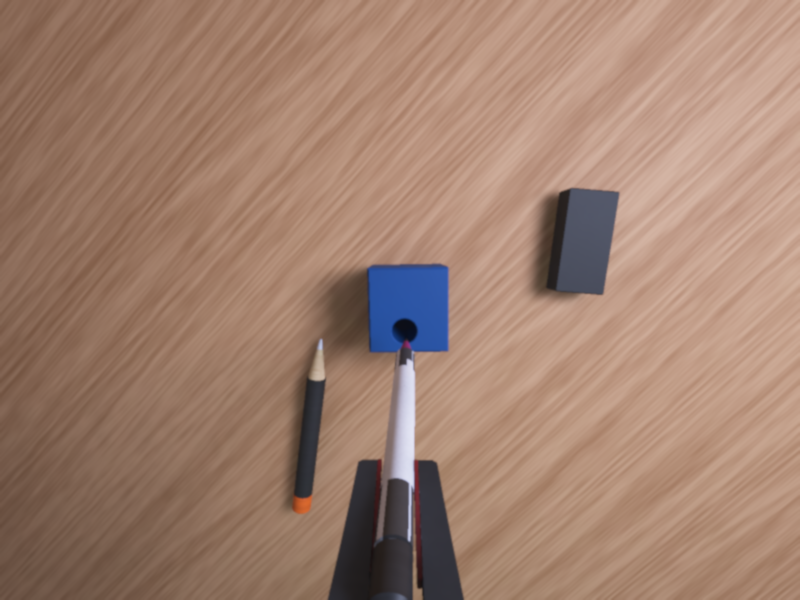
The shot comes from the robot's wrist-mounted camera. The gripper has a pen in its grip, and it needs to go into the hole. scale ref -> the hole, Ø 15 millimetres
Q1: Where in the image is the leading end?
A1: (406, 339)

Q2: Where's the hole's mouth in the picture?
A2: (404, 331)

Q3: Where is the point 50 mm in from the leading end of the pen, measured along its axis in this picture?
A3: (403, 386)

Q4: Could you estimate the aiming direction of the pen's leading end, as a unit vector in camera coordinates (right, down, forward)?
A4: [0.04, -0.29, 0.95]

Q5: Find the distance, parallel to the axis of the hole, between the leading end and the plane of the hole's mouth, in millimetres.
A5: Can't tell exactly when looking along the axis: about 3 to 27 mm. A look from the side would help.

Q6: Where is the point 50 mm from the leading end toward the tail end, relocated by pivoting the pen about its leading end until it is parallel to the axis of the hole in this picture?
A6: (408, 369)

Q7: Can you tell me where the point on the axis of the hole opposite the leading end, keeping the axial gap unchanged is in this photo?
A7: (404, 338)

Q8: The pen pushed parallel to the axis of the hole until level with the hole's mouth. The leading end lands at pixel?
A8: (405, 332)

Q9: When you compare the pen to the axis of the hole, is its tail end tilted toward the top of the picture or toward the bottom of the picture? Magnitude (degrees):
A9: down, 9 degrees

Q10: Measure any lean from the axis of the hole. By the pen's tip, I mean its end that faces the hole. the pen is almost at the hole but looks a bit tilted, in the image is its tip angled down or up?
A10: its tip is angled up.

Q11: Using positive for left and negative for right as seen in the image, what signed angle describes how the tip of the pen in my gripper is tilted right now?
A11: -2°

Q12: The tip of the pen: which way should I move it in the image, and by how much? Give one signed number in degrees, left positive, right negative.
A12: 2°

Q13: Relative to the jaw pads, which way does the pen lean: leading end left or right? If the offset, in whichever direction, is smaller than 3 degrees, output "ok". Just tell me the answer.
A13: ok
